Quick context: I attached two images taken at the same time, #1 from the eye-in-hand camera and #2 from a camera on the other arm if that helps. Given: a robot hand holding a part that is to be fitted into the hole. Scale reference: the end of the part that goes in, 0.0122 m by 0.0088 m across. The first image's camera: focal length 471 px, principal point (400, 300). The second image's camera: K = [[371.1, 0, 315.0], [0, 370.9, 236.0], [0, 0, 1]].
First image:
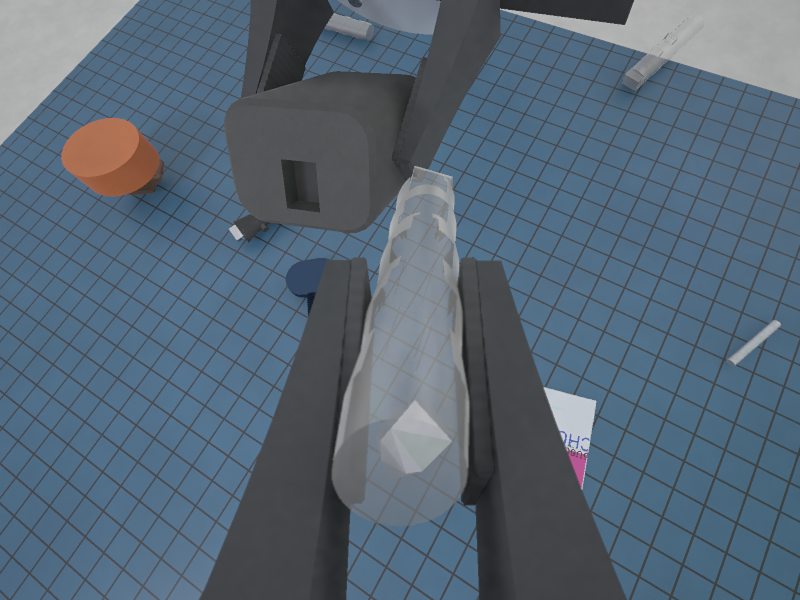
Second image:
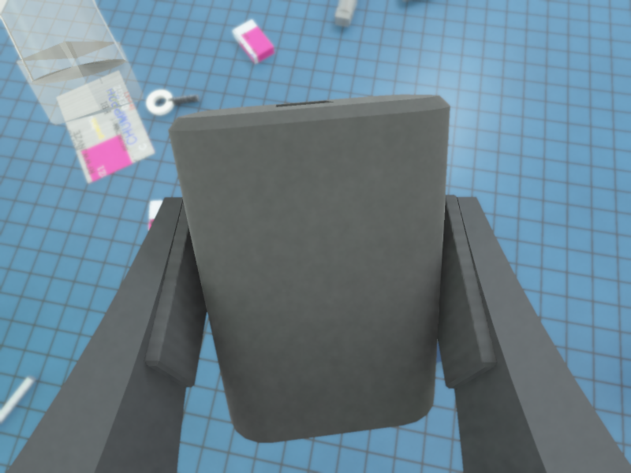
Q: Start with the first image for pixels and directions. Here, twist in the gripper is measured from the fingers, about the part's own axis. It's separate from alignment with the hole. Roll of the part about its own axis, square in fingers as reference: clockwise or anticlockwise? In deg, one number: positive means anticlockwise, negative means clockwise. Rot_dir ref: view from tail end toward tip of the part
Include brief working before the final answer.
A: Across its tip, its midline runs from (408, 191) to (443, 201)
Square in the fingers, that would run from (407, 195) to (444, 196)
So it's rolled about 15° clockwise
=> -15
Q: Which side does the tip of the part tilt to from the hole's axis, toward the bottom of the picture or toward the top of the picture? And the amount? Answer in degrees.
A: 2° down
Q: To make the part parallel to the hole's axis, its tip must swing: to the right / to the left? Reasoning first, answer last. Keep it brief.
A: Tip at (426, 196)
50 mm back along its center line: (415, 307)
If it were straight, that would be at (342, 311)
The difference has a component of 71.4 px to the right
At about 6.81 px/mm, that's 71.4 / 6.81 = 10.5 mm
Its tail end leans asin(10.5 / 50) = 12° that way, so its tip points to the left
=> Right
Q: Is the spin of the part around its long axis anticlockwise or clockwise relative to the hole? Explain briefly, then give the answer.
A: Across its tip, its midline runs from (408, 191) to (443, 201)
Matched to the hole, that would run from (407, 195) to (444, 196)
So it's rolled about 14° clockwise
=> Clockwise
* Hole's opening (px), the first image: (300, 186)
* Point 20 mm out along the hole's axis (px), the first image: (258, 215)
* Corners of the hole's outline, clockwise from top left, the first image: (280, 159), (315, 162), (320, 212), (287, 208)
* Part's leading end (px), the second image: (102, 111)
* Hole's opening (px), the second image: (302, 103)
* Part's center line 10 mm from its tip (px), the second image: (68, 44)
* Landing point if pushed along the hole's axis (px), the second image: (105, 120)
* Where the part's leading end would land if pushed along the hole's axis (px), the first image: (427, 194)
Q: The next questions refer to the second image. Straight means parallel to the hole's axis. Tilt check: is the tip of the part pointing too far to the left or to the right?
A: right
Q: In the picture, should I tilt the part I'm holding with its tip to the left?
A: Yes
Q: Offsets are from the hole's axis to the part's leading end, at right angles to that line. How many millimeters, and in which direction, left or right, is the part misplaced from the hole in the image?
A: 32.3 mm, left
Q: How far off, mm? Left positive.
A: 32.3 mm
